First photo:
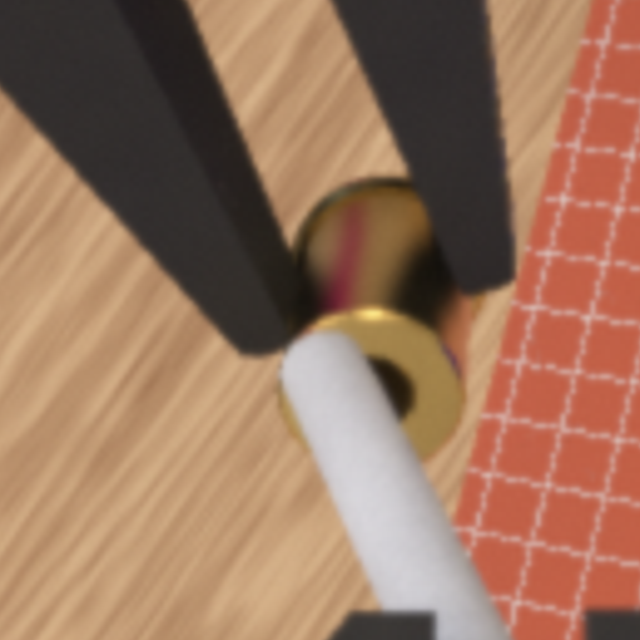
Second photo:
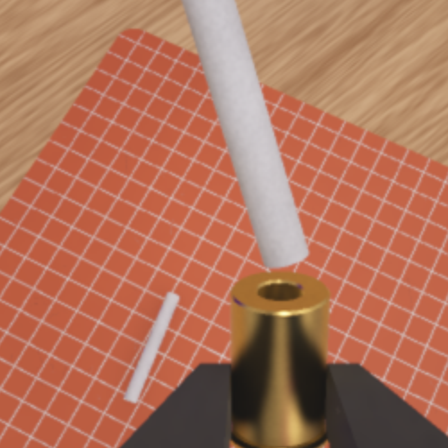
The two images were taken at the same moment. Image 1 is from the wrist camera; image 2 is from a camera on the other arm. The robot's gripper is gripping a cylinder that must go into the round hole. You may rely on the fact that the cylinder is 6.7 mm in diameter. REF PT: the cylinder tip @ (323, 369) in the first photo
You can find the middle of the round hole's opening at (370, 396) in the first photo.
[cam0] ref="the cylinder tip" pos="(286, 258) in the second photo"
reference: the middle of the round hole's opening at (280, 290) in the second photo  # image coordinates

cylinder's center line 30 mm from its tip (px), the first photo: (420, 571)
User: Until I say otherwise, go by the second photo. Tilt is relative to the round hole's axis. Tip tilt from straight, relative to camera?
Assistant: 5° toward the camera.
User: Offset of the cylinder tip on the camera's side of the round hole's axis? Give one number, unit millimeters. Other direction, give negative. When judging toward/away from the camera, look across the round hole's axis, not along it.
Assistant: 7.7
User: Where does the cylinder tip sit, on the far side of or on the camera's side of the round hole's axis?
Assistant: camera's side
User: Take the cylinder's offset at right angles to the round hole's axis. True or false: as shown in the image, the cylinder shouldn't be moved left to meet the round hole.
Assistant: False
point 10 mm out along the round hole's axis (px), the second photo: (281, 231)
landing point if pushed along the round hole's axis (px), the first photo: (333, 320)
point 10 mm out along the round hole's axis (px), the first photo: (361, 456)
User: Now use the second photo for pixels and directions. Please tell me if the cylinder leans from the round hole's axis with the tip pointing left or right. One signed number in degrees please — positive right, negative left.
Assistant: 17
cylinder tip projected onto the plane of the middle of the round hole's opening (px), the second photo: (285, 312)
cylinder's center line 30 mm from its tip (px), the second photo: (224, 55)
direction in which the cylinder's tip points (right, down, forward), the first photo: [-0.25, -0.44, 0.86]
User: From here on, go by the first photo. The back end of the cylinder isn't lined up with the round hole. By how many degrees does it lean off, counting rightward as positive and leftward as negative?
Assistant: +18°
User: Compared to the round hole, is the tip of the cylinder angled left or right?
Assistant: Left.
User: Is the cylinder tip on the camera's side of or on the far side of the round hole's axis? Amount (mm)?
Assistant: camera's side, 6.5 mm
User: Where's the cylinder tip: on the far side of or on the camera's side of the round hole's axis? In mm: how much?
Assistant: camera's side, 6.5 mm
